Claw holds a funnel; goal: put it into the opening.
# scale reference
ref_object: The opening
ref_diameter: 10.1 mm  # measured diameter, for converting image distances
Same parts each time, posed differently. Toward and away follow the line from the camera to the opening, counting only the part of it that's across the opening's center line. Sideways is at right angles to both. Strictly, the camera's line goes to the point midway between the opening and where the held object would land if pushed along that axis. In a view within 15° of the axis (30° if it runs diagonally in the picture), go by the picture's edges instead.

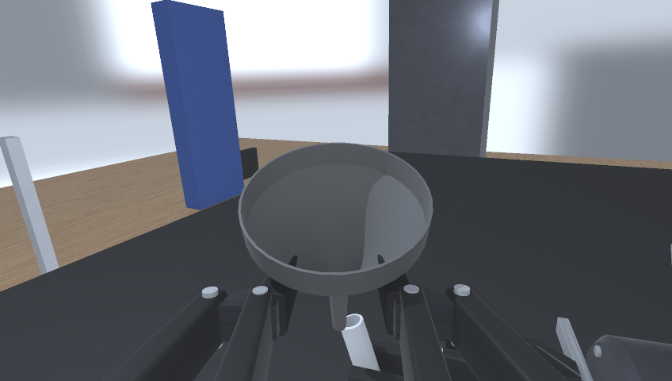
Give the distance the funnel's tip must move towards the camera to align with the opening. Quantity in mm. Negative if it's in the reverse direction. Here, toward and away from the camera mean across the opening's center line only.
-10.0
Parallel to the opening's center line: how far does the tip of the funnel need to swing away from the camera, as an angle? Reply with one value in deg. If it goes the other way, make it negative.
-31.7
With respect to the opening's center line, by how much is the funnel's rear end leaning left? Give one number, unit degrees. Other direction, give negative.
-9.1
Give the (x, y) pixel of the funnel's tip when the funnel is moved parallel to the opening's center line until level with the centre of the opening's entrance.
(343, 335)

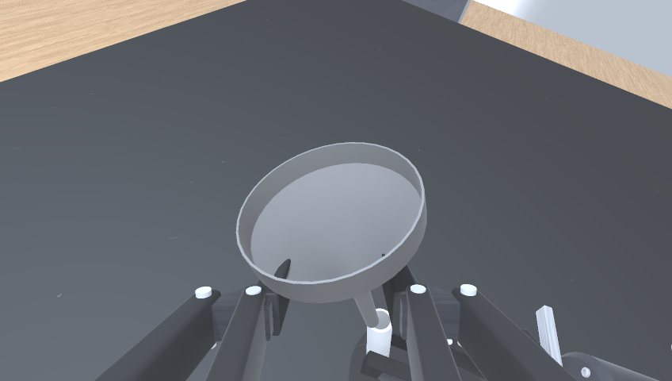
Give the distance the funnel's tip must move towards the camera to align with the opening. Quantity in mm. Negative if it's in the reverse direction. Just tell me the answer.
-3.4
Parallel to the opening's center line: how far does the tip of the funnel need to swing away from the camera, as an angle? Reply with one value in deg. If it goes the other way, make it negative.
-2.4
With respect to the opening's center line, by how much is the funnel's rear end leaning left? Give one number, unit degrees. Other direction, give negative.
11.2
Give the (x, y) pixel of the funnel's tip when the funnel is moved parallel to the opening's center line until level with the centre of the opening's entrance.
(371, 325)

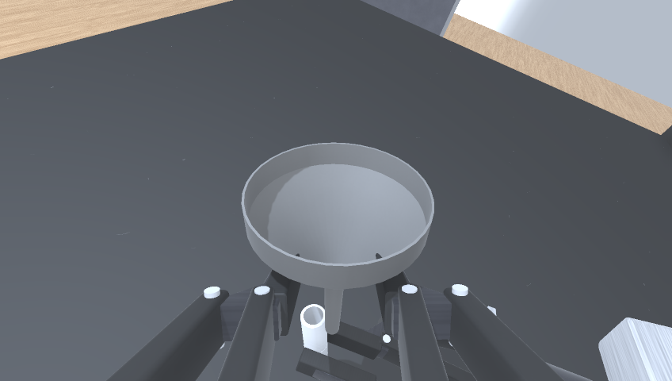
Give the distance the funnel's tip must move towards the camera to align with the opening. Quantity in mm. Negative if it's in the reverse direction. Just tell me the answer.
-7.6
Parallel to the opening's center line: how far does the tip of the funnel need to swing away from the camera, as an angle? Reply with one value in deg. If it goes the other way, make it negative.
1.5
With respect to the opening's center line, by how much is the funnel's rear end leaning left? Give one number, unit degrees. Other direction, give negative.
-2.3
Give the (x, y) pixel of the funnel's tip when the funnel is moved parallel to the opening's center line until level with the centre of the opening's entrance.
(332, 328)

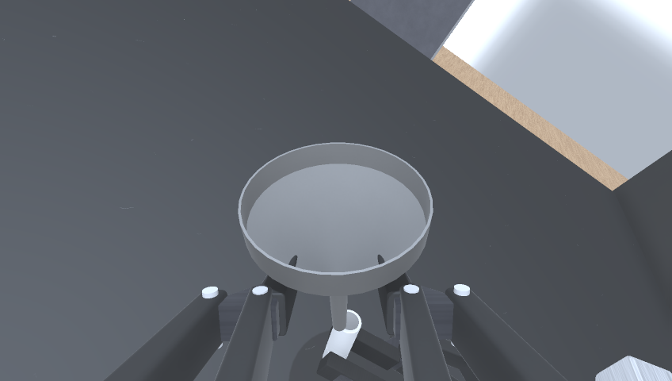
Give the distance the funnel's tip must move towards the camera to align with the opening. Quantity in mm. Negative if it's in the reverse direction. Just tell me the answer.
-5.3
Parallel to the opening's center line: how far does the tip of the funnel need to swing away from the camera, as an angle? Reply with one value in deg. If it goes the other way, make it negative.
-5.8
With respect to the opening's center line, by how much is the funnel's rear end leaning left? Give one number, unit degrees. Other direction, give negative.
11.1
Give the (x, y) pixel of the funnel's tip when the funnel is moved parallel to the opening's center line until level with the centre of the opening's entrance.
(338, 326)

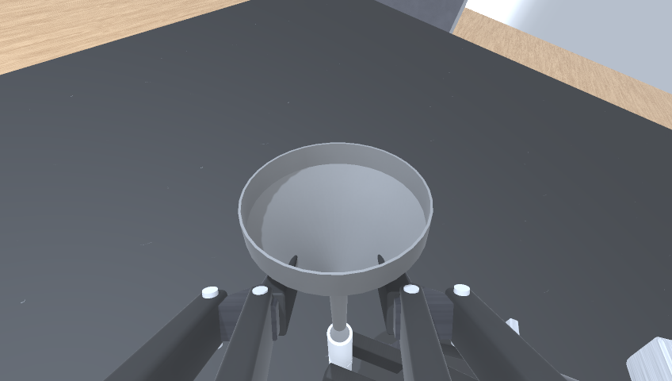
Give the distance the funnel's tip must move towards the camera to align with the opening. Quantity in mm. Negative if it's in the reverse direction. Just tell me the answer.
0.0
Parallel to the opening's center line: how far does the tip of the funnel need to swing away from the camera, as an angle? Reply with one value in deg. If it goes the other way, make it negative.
0.0
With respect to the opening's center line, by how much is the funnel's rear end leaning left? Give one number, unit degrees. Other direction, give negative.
0.0
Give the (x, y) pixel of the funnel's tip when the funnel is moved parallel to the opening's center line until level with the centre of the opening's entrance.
(339, 332)

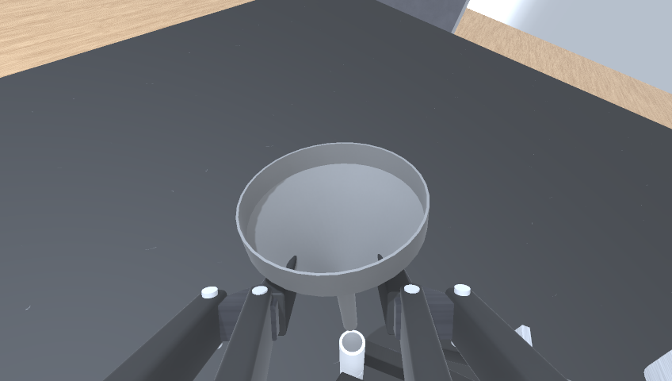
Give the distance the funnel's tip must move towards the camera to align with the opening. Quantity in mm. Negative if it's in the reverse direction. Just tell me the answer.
4.6
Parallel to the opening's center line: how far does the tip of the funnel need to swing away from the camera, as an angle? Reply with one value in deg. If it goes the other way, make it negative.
-0.2
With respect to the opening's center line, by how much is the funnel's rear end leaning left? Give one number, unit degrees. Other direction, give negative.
4.5
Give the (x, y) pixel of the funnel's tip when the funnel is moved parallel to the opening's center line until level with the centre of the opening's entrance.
(350, 332)

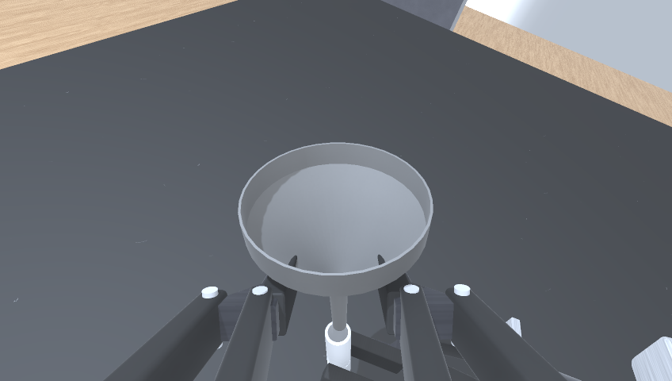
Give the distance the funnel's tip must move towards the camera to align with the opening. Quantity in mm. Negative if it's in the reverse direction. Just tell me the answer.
2.0
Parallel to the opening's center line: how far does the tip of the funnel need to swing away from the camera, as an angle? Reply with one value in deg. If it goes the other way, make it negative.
0.0
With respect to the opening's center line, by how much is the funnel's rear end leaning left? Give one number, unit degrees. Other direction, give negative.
0.0
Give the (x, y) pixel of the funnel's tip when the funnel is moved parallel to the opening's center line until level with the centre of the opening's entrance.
(339, 328)

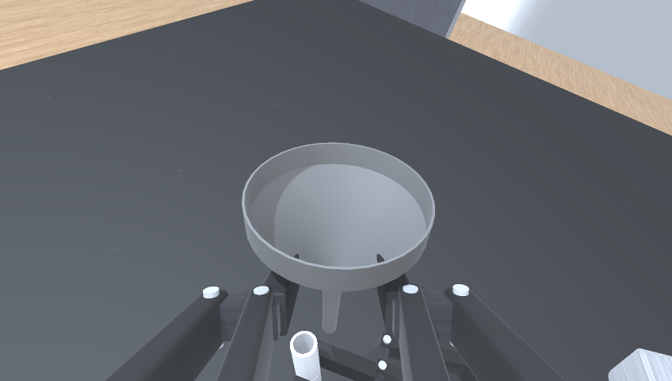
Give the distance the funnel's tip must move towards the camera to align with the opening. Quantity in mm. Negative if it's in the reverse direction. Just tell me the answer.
4.9
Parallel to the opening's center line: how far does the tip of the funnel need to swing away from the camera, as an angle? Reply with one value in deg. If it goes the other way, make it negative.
0.0
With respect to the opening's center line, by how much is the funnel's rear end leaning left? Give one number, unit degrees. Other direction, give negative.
-4.3
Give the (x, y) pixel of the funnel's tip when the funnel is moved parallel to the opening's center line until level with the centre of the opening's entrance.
(329, 329)
